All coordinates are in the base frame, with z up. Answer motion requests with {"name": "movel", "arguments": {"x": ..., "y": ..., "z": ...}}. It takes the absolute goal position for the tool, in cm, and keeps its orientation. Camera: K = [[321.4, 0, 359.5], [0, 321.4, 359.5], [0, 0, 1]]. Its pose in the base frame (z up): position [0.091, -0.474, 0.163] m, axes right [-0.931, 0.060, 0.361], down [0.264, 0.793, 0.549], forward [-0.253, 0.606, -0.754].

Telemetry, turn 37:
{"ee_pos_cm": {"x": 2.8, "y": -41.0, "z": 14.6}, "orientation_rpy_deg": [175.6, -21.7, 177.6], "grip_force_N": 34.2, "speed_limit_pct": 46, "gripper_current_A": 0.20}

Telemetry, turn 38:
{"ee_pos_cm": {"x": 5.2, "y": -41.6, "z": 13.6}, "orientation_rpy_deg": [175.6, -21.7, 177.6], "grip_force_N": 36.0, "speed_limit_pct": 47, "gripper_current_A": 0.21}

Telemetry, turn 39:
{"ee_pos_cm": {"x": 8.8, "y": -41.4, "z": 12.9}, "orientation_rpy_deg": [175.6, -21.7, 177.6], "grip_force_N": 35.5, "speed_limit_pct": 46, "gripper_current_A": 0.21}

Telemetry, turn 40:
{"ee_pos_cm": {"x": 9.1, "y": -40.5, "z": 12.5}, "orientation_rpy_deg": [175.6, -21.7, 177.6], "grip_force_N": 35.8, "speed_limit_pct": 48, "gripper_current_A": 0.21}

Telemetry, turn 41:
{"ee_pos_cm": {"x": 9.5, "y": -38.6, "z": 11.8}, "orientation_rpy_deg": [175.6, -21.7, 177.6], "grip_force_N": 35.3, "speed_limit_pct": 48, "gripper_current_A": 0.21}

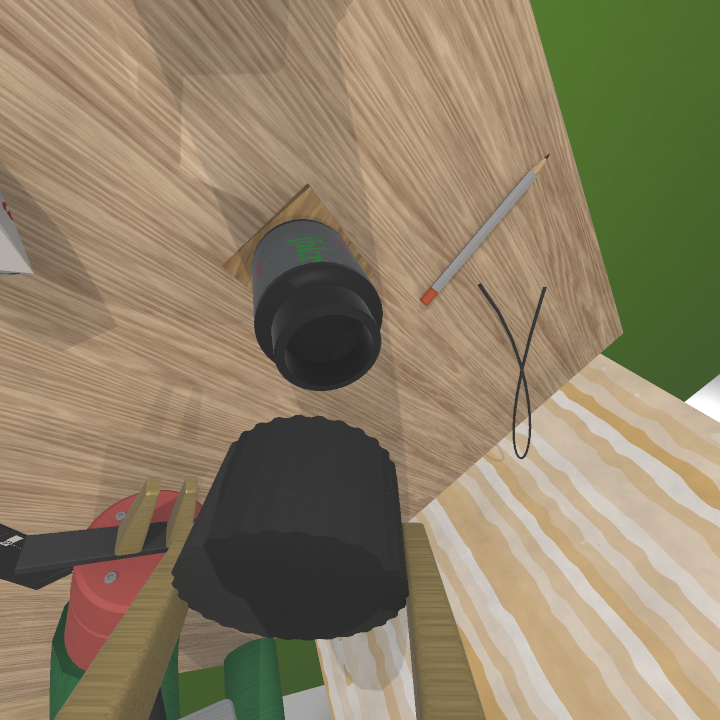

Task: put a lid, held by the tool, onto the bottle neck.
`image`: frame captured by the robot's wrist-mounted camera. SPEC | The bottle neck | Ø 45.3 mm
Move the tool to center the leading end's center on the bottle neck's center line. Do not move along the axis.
{"name": "movel", "arguments": {"x": 7.9, "y": -39.0, "z": 12.0}}
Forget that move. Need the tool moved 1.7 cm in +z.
{"name": "movel", "arguments": {"x": 9.5, "y": -38.6, "z": 13.5}}
